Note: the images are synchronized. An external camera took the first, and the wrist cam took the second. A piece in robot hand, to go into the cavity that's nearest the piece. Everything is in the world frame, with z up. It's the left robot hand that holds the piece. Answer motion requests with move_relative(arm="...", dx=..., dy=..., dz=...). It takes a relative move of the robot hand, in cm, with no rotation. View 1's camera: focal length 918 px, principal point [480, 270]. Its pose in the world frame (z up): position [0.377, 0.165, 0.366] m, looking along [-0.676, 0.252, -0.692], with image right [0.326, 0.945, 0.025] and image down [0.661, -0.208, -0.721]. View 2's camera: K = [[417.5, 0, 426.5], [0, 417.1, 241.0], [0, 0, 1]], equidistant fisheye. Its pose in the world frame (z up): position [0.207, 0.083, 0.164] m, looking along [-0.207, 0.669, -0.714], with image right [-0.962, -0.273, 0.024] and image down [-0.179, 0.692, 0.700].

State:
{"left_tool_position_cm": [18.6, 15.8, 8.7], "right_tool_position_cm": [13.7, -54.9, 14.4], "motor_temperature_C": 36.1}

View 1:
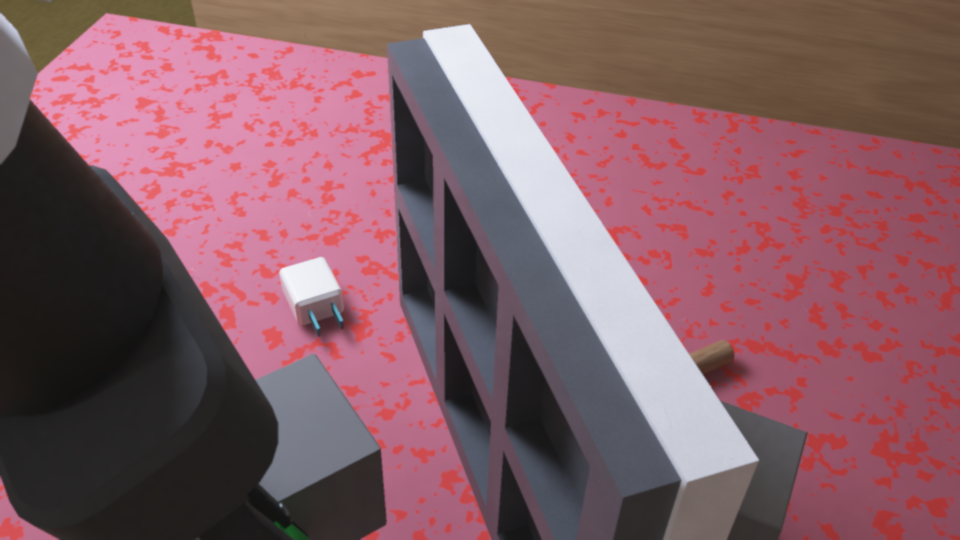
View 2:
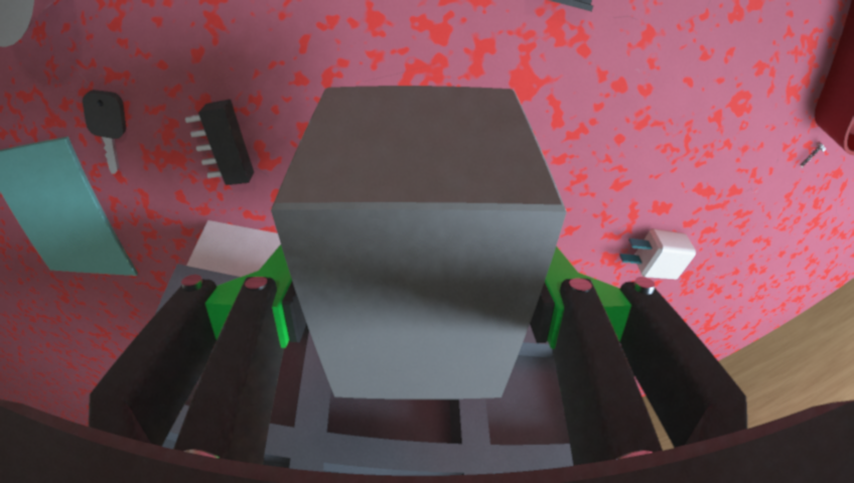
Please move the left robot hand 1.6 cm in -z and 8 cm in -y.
move_relative(arm="left", dx=0.0, dy=-8.0, dz=-1.6)
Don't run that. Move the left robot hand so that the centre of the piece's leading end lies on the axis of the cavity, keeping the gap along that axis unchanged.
move_relative(arm="left", dx=-0.3, dy=0.0, dz=-0.4)
